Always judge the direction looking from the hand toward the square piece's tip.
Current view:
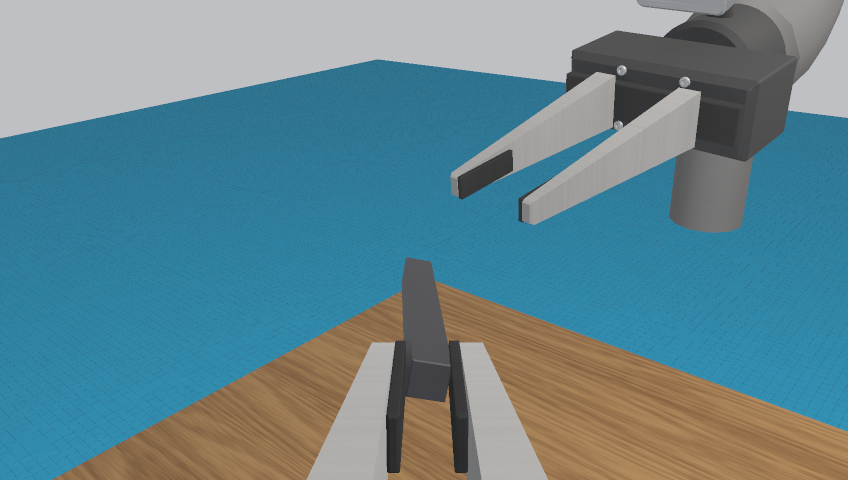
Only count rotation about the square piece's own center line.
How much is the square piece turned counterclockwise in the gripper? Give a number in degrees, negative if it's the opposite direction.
-10
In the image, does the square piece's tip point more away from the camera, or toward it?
Away
